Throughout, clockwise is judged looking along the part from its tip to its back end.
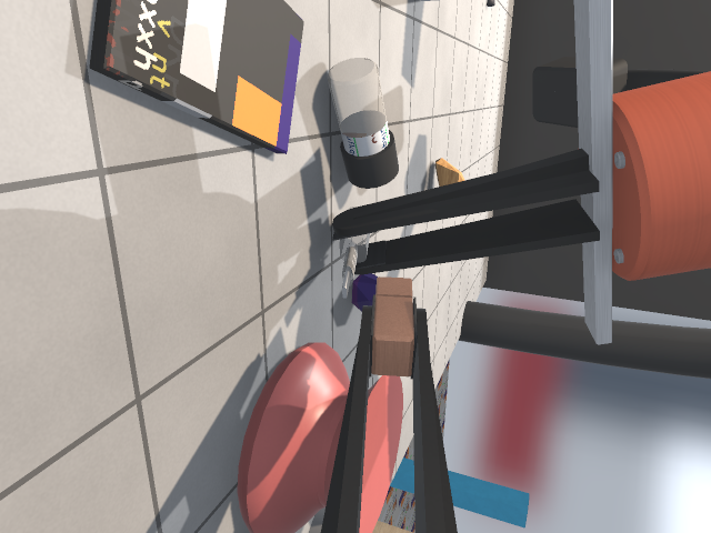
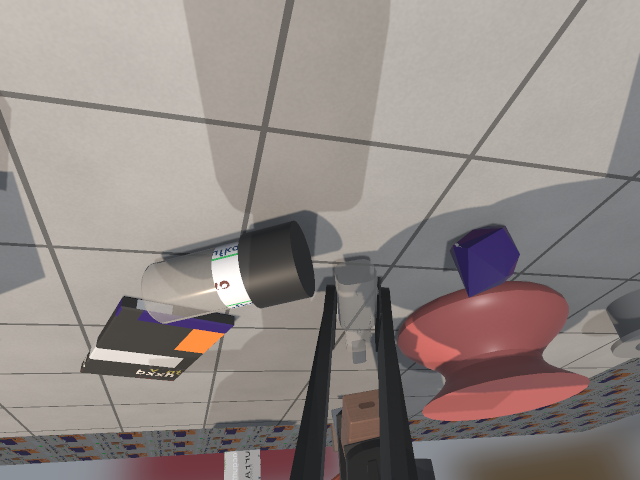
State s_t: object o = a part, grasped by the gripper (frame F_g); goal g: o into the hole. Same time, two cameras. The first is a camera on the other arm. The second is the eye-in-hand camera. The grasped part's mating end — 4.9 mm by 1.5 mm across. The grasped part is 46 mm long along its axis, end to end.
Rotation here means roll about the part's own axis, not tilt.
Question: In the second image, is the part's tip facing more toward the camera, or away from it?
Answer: away
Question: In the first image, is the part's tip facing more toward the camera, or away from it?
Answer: toward
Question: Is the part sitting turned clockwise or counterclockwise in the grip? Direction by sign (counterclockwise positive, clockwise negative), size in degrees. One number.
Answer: -13
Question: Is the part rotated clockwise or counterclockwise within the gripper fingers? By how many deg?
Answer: 13 degrees clockwise
